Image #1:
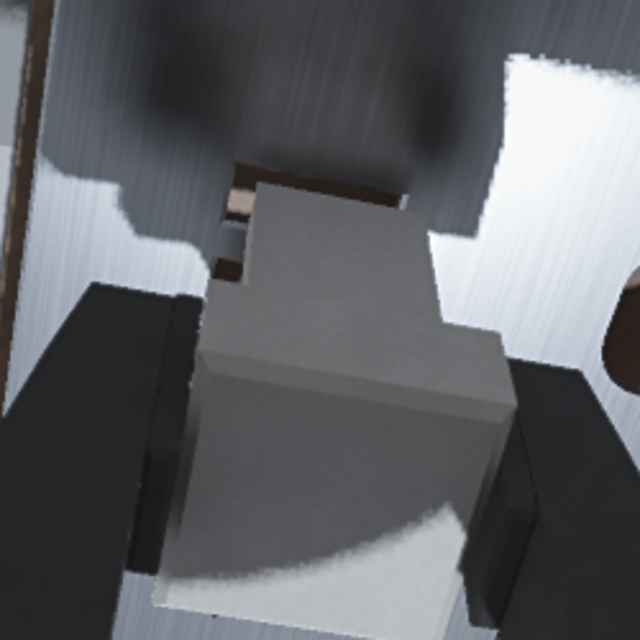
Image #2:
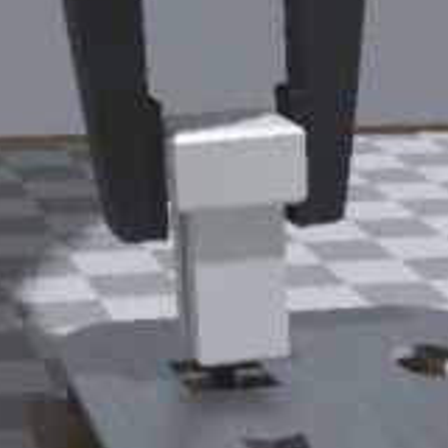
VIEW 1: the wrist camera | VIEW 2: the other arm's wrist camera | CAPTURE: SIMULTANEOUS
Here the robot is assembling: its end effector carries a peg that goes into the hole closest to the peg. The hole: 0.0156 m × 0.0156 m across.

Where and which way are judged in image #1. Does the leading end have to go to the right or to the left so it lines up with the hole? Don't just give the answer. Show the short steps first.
Leading end at (324, 270), hole at (302, 256)
Gap along the axis ≈ 3.7 mm
Pushed straight in, it lands at (322, 251)
Its miss has a component of 20.9 px to the right
Scale that way ≈ 10.64 px/mm
Offset = 20.9 / 10.64 = 2.0 mm
=> Left
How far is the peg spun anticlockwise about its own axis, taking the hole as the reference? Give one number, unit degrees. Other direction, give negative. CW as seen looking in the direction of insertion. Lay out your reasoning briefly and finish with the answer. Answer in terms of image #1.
Across its leading end, its midline runs from (251, 256) to (396, 283)
Matched to the hole, that would run from (251, 255) to (396, 285)
So it's rolled about 1° anticlockwise
=> 1
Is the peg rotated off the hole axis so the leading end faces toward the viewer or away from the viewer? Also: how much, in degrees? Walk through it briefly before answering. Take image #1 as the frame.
If it were straight, the peg would be seen about 29° from end-on
It's seen about 26° from end-on
Its rear end leans 29 - 26 = 3° toward the viewer, so its leading end points away from the viewer
=> Away, 3°
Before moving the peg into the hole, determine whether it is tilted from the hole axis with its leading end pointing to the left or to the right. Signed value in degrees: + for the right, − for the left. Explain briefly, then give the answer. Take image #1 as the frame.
Leading end at (324, 270)
30 mm back along its center line: (326, 446)
If it were straight, that would be at (342, 463)
The difference has a component of 15.1 px to the left
At about 13.46 px/mm, that's 15.1 / 13.46 = 1.1 mm
Its rear end leans asin(1.1 / 30) = 2° that way, so its leading end points to the right
=> 2
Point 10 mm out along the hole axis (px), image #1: (306, 309)
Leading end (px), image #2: (233, 350)
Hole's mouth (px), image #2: (224, 373)
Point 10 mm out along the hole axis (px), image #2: (224, 317)
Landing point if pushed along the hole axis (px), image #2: (233, 371)
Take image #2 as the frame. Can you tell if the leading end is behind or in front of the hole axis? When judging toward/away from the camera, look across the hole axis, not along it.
Behind
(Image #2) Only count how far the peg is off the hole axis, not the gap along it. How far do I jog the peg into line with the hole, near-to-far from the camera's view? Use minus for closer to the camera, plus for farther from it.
-1.3 mm
